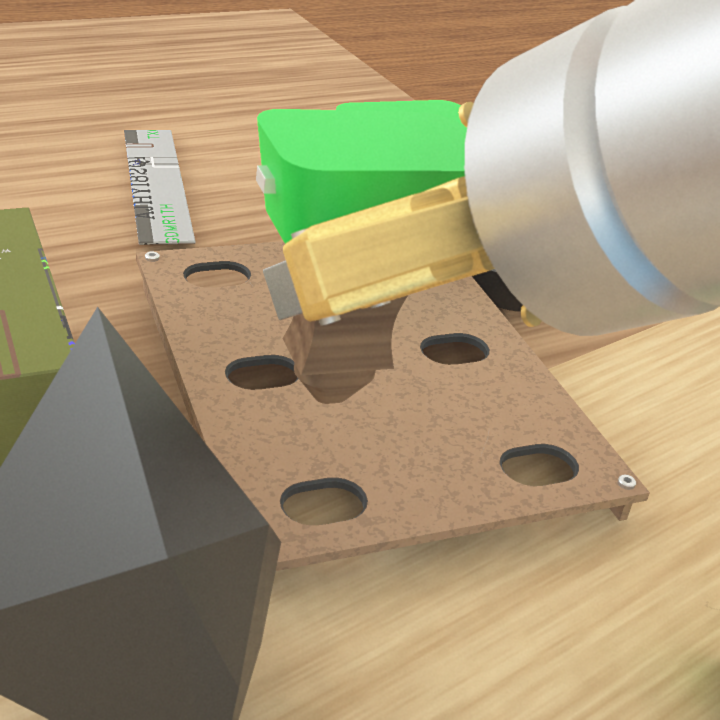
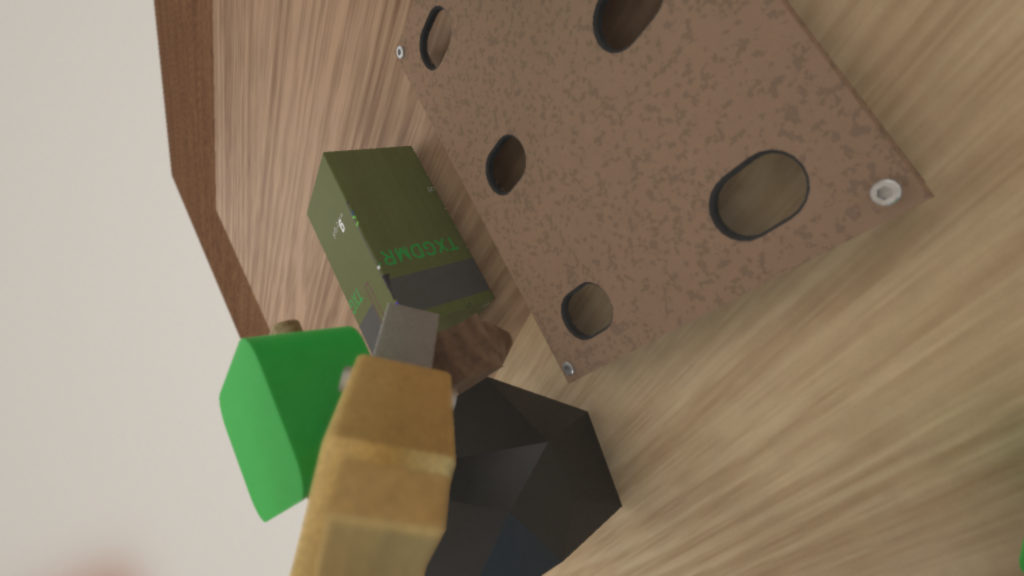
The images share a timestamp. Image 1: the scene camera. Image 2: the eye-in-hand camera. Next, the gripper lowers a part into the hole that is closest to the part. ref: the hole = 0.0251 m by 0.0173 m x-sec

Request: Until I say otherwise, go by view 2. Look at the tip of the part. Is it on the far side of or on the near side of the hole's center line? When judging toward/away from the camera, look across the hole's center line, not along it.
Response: Far side

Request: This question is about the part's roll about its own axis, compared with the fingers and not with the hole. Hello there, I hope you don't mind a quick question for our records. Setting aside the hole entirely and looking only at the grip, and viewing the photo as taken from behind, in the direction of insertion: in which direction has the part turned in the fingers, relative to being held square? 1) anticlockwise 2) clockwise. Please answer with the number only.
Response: 2

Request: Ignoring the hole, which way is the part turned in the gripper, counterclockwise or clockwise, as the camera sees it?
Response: It's turned clockwise in the gripper.

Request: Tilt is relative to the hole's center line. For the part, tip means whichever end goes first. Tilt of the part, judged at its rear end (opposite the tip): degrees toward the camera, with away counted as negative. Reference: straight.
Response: 3.1°

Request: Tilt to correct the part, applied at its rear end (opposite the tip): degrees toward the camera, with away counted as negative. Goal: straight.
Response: -3.1°

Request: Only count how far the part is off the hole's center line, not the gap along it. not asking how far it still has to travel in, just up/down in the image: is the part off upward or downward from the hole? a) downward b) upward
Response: b

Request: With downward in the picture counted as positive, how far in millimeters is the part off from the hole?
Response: -1.3 mm

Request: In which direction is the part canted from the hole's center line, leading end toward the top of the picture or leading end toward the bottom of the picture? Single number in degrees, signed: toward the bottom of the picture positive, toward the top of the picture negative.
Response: 0.4
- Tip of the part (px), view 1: (330, 396)
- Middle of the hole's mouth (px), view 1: (324, 500)
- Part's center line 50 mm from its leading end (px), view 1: (358, 239)
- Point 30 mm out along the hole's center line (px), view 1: (333, 423)
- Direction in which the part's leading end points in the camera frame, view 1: [-0.16, 0.82, 0.55]
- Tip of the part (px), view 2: (503, 341)
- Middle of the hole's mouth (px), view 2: (585, 311)
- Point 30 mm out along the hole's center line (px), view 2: (526, 335)
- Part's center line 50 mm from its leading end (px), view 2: (364, 396)
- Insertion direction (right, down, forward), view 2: [0.75, -0.24, 0.62]
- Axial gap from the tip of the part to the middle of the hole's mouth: 38.5 mm
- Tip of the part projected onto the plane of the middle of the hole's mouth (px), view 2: (581, 309)
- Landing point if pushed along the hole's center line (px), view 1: (318, 498)
